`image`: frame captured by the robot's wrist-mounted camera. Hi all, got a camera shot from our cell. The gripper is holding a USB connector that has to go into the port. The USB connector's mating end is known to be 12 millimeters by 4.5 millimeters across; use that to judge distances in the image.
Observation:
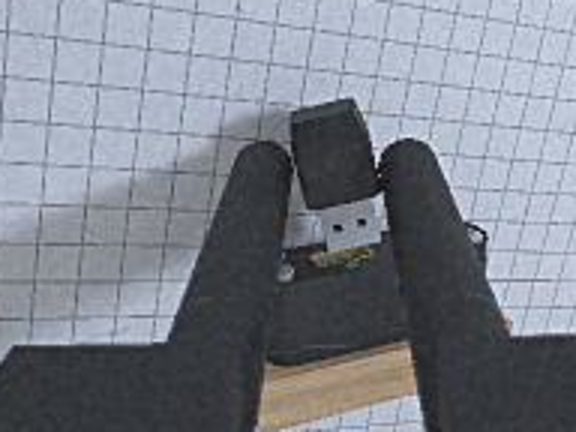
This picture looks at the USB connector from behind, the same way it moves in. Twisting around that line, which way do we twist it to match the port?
Counterclockwise.
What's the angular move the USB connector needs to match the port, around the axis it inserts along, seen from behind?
16.1 degrees counterclockwise
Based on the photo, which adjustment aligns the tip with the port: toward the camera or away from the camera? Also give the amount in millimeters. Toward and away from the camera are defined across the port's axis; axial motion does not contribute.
2.2 mm away
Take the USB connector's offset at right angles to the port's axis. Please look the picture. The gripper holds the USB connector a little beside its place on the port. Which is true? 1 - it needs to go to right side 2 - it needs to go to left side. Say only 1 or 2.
2
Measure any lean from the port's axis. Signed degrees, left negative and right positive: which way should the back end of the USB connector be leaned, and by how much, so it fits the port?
+11.2°
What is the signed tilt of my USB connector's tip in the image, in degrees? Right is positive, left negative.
11.2°
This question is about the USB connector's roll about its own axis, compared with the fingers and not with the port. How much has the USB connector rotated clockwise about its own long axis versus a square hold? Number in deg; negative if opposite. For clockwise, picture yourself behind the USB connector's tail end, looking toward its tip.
-4.6
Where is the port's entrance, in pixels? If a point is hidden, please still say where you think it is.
[342, 255]
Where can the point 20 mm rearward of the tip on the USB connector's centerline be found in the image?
[335, 161]
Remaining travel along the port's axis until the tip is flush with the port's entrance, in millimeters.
4.0 mm
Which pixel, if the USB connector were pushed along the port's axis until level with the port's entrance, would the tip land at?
[354, 259]
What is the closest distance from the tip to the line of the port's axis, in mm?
3.5
